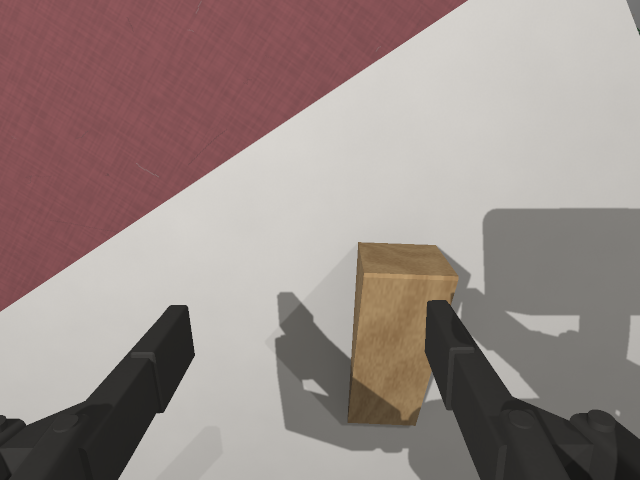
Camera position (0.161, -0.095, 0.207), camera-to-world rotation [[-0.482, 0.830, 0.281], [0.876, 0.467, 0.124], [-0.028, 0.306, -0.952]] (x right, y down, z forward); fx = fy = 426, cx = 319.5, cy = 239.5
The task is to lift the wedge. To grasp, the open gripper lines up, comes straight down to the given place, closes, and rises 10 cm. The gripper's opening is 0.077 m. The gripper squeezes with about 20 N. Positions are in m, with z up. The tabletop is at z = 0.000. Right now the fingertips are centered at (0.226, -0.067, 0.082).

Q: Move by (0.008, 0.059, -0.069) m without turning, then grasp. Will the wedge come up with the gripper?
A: Yes.

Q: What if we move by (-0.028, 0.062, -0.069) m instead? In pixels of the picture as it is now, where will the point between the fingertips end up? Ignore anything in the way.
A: (455, 267)

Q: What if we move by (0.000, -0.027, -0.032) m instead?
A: (252, 257)
